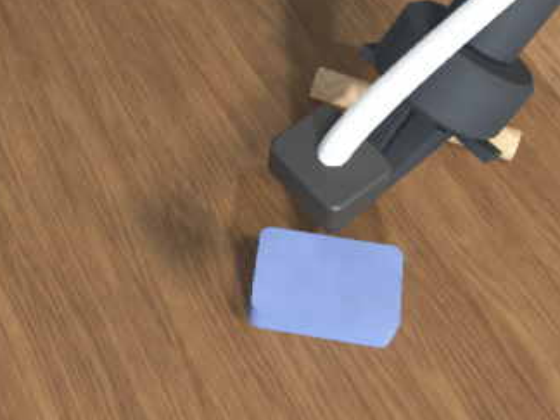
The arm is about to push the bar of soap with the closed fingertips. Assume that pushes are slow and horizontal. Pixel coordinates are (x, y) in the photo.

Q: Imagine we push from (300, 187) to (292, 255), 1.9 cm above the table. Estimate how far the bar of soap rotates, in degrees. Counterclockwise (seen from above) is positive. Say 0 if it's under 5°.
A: 15

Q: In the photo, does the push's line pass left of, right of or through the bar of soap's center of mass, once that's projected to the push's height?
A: Left of it

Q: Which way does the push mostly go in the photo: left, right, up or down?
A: down
